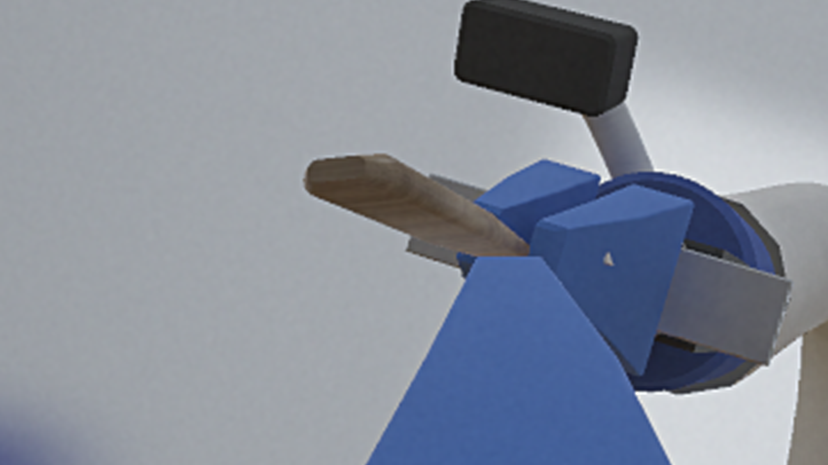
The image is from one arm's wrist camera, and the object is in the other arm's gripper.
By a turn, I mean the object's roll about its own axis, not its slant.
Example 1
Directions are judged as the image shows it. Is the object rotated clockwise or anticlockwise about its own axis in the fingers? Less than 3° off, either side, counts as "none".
anticlockwise

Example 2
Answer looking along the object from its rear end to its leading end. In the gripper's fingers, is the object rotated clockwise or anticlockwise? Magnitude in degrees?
22° clockwise

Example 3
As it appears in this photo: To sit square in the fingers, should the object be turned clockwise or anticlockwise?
clockwise
